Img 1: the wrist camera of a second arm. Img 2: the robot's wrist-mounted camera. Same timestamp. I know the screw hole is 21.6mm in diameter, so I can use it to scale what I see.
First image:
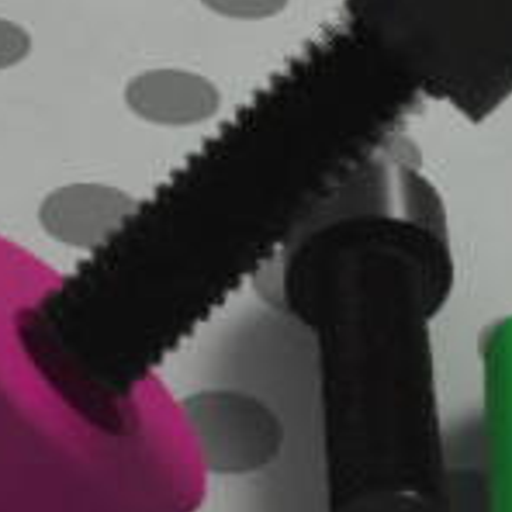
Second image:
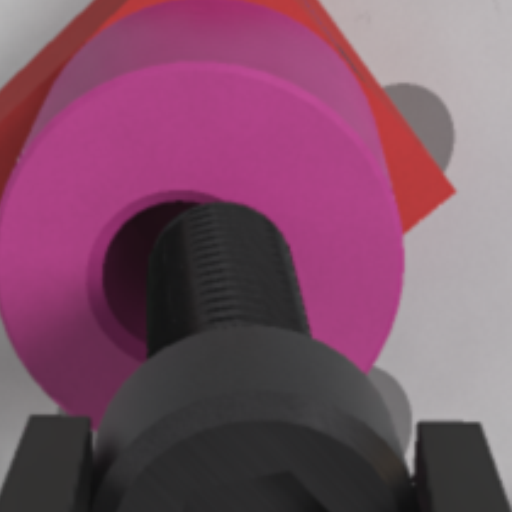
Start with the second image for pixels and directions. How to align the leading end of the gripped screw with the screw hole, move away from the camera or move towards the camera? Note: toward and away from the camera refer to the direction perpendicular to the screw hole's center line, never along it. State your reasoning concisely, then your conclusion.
The second image: tip at [220, 269], screw hole at [180, 282]
The first image: tip at [79, 350], screw hole at [78, 372]
Let g be the gap along the axis, d the offset away from the second image's camera, and s the offset to the right in the second image
s ≈ 5.2 mm
In the second image it looks -2.3 mm out along the axis: 0.33 g + 0.94 d - 0.03 s = -2.3
In the first image it looks 2.4 mm out along the axis: 0.94 g - 0.01 d + 0.33 s = 2.4
Solving: g = 0.7 mm, d = -2.5 mm
=> away
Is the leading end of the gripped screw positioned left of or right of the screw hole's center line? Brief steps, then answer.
Tip at [220, 269], screw hole at [180, 282]
Gap along the axis ≈ 0.7 mm
Pushed straight in, it lands at [220, 268]
Its miss has a component of 38.8 px right
Scale that way ≈ 7.43 px/mm
Offset = 38.8 / 7.43 = 5.2 mm
=> right
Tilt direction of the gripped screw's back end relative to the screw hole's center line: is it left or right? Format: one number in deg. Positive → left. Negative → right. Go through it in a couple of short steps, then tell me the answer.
Tip at [220, 269]
50 mm back along its center line: [238, 419]
If it were straight, that would be at [212, 420]
The difference has a component of 26.3 px right
At about 9.3 px/mm, that's 26.3 / 9.3 = 2.8 mm
Its back end leans asin(2.8 / 50) = 3° that way, so its tip points left
=> -3
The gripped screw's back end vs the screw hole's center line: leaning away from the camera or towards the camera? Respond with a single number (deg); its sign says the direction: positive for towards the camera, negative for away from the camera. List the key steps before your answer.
If it were straight, the gripped screw would be seen about 19° from end-on
It's seen about 19° from end-on
Its back end leans 19 - 19 = 0°
=> 0
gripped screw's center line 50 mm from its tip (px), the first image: [329, 110]
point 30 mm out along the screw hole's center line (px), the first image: [226, 232]
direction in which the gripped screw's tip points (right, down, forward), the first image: [-0.68, 0.65, 0.32]
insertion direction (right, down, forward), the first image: [-0.67, 0.64, 0.38]
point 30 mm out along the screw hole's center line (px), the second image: [170, 365]
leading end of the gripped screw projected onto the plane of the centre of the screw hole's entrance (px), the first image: [76, 353]
